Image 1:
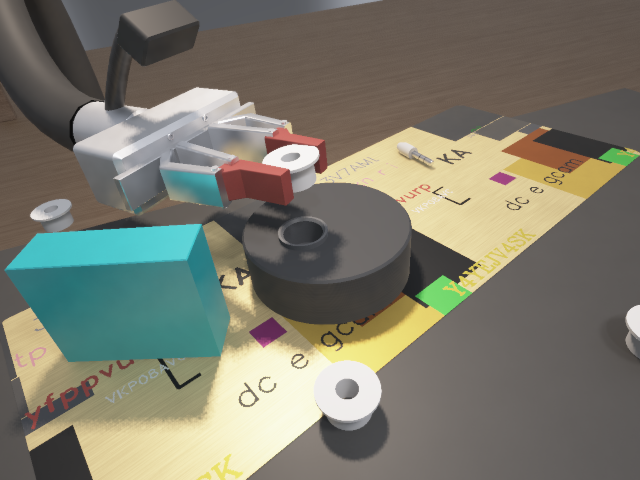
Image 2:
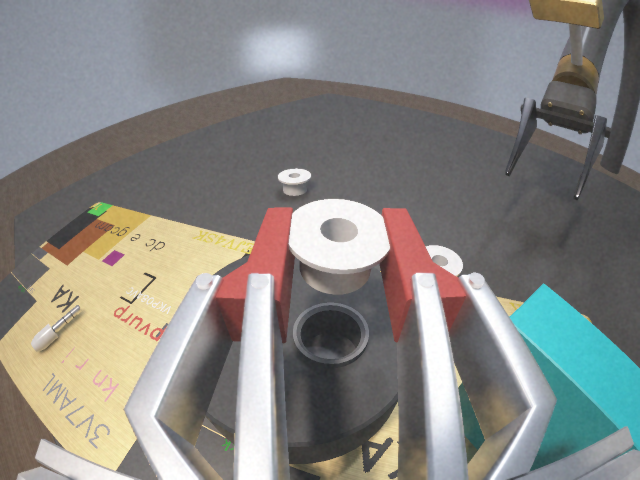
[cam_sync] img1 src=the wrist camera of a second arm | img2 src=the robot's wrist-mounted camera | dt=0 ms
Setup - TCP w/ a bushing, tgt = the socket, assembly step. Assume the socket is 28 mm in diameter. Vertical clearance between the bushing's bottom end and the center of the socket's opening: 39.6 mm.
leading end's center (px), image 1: (296, 181)
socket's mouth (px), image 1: (302, 230)
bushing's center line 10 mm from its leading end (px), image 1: (293, 168)
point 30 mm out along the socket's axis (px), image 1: (297, 193)
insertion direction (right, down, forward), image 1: [0.09, 0.80, 0.60]
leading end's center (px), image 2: (335, 266)
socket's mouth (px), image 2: (331, 331)
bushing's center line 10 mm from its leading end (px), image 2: (337, 246)
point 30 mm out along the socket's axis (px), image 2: (332, 285)
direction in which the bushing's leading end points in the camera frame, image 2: [-0.04, 0.74, 0.67]
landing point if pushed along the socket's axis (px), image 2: (332, 329)
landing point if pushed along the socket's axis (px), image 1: (303, 231)
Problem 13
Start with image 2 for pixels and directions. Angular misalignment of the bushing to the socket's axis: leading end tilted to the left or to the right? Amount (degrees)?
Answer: left, 3°
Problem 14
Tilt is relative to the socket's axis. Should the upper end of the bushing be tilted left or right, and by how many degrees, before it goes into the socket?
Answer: Left, 3 degrees
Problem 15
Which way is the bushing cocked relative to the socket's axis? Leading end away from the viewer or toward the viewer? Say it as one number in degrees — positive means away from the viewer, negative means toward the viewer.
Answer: 4
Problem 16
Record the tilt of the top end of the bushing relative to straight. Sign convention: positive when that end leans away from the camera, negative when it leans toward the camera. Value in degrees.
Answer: -4°
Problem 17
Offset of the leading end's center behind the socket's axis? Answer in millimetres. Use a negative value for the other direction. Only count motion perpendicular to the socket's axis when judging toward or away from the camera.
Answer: 0.8
